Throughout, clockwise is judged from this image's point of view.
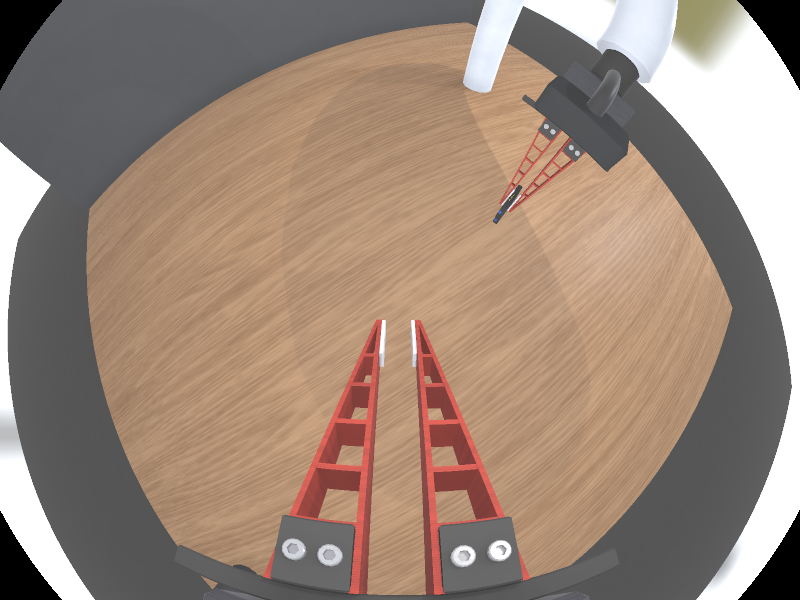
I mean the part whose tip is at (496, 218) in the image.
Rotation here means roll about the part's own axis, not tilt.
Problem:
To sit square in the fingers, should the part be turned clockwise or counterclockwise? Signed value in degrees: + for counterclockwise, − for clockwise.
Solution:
-8
